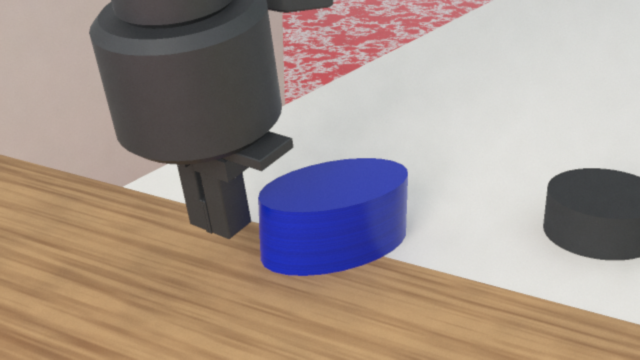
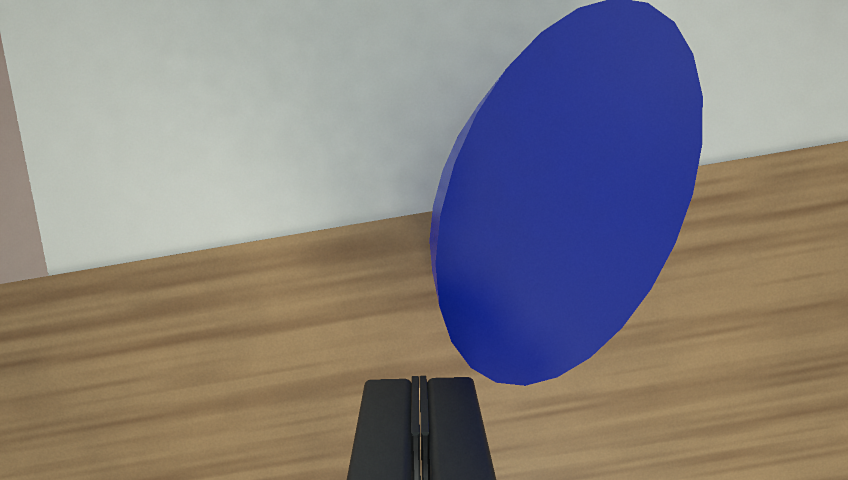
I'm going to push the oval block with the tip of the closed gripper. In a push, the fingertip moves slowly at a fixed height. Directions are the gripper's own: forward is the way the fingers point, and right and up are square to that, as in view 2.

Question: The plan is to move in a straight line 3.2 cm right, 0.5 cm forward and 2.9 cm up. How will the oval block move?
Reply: It slides, and turns counterclockwise by about 25° (seen from above).

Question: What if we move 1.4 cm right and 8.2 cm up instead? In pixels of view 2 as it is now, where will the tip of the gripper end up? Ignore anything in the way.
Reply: (482, 75)
